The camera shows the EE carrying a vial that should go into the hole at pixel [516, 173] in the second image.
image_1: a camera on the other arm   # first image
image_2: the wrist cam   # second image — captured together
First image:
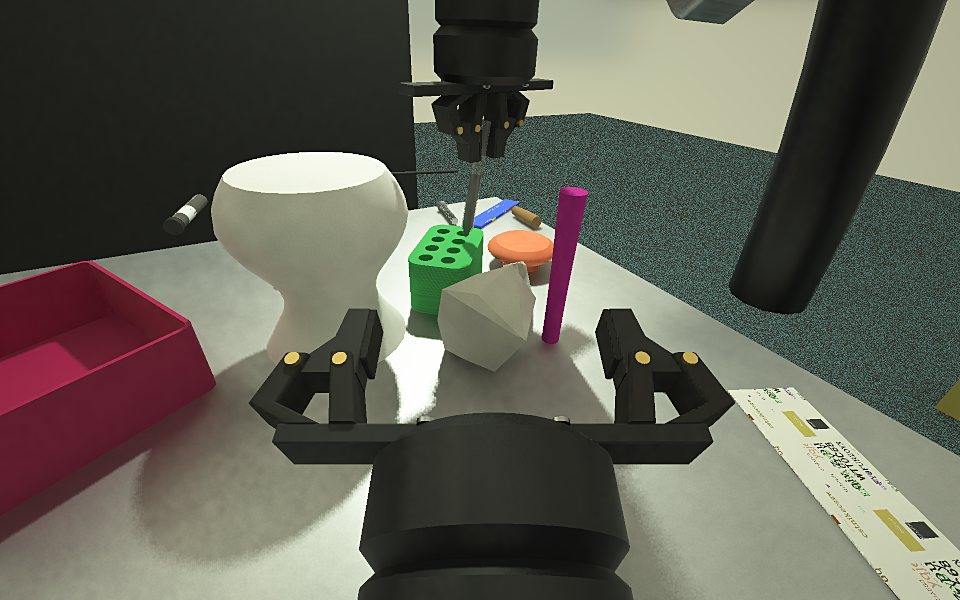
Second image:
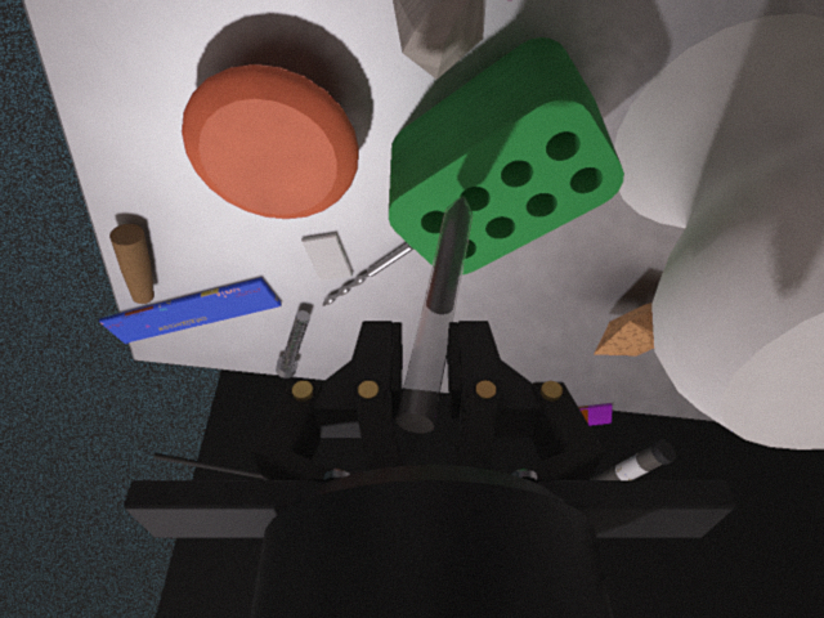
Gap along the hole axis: 4 mm
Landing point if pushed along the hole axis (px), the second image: (461, 191)
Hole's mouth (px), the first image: (453, 250)
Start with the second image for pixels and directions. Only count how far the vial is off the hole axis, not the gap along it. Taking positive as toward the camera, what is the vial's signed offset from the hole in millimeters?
-3 mm
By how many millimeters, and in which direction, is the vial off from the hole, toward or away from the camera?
3 mm away from the camera
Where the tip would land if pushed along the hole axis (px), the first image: (465, 241)
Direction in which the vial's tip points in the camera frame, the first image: [-0.17, 0.89, 0.42]
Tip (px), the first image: (465, 237)
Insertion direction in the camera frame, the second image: [0.00, -0.76, 0.65]
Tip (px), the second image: (462, 198)
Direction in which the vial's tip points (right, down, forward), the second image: [0.19, -0.75, 0.63]
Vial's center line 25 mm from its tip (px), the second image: (451, 249)
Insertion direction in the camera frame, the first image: [-0.03, 0.84, 0.54]
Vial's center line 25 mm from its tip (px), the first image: (470, 205)
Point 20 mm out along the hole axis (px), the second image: (524, 213)
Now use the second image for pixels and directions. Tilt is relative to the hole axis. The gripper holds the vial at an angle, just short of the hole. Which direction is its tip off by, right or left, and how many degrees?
Right, 10.6 degrees
